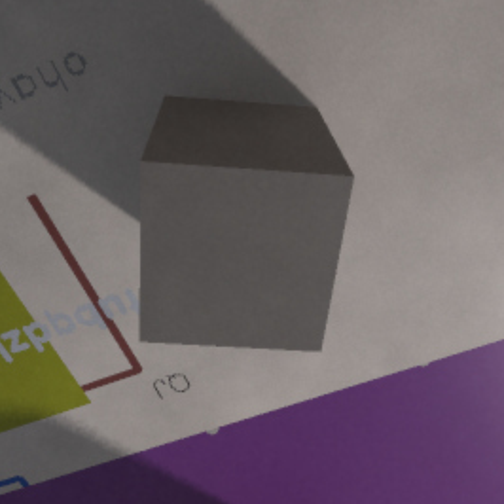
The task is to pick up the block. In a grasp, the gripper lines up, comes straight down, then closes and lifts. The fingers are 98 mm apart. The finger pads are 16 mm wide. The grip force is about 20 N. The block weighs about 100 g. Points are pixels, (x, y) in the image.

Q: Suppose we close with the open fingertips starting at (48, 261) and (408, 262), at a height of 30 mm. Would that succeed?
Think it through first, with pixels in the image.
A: Way in: clear.
The fingers overlap it by 25 mm from their tips.
Width at the pads: 44 mm
Once gripped, the pads press on it head-on.
Weight: about 100 g
Center of mass: (236, 213), 13 mm horizontally from the middle of where it's gripped
The pads can hold that.
Answer: Yes
